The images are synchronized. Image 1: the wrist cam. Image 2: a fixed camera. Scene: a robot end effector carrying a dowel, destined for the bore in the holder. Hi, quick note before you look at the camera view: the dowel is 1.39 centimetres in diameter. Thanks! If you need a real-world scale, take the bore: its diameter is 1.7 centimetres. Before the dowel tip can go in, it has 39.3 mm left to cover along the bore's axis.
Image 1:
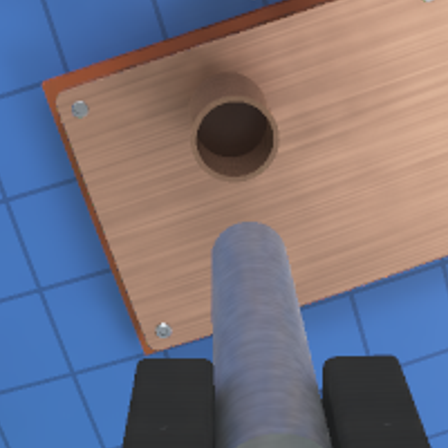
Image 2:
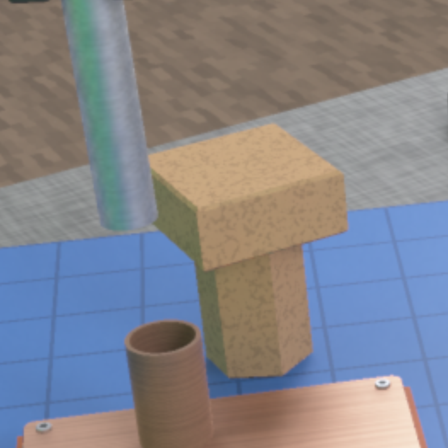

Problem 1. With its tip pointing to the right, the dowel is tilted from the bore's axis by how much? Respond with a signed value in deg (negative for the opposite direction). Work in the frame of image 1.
1
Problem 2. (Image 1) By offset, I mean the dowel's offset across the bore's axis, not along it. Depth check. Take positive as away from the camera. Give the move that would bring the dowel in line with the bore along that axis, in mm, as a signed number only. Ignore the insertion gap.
-12.5
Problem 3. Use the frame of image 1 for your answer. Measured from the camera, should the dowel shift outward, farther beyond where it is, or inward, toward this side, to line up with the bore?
Inward
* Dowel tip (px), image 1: (248, 257)
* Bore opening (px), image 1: (235, 139)
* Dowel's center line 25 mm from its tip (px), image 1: (255, 308)
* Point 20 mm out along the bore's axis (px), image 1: (240, 163)
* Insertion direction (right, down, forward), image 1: [-0.04, -0.17, 0.98]
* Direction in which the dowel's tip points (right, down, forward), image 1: [-0.01, -0.16, 0.99]
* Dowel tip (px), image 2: (129, 218)
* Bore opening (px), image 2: (162, 337)
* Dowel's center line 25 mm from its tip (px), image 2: (112, 121)
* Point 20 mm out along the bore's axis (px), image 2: (152, 267)
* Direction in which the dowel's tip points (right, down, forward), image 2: [0.07, 0.89, 0.46]
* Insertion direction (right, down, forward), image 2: [0.04, 0.88, 0.48]
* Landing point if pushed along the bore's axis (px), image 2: (149, 361)
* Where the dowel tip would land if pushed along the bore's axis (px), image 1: (236, 195)
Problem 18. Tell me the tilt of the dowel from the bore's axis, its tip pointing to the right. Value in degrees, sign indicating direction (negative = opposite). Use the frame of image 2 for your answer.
1
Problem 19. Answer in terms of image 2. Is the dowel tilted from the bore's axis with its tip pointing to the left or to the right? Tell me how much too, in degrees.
Right, 1°
